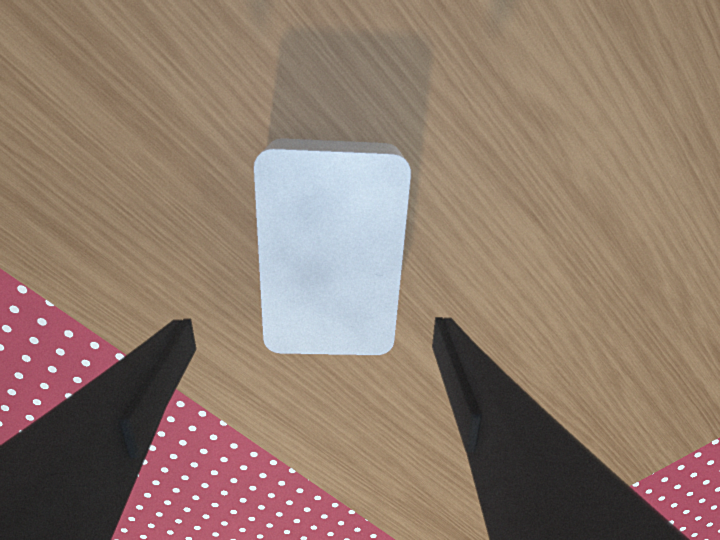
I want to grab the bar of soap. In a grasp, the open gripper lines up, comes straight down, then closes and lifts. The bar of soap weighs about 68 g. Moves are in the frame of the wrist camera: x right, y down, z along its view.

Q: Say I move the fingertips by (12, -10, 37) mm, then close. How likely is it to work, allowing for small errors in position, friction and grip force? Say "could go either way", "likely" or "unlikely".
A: could go either way
